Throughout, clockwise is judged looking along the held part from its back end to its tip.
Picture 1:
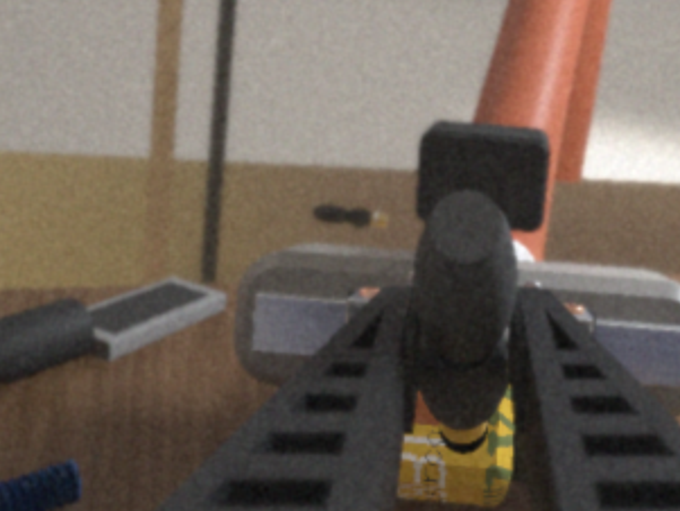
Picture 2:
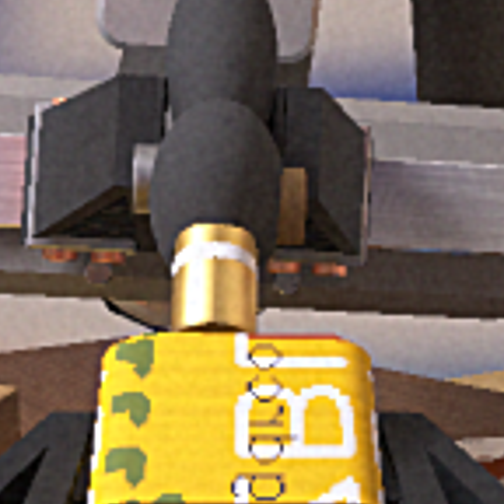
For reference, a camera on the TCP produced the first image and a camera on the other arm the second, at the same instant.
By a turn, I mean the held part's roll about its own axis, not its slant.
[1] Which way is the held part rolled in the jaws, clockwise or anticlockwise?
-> Clockwise

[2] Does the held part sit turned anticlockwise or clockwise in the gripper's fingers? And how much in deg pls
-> Clockwise, 3 degrees
